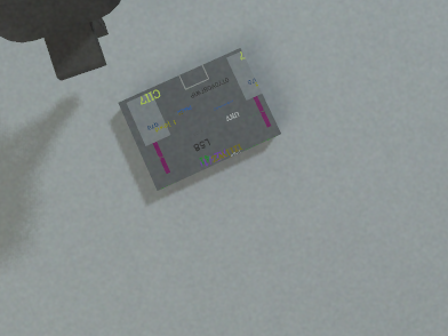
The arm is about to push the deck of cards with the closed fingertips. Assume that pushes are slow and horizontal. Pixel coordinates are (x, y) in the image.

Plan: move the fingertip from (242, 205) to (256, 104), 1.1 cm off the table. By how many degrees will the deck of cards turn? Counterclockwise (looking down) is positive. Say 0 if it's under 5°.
30
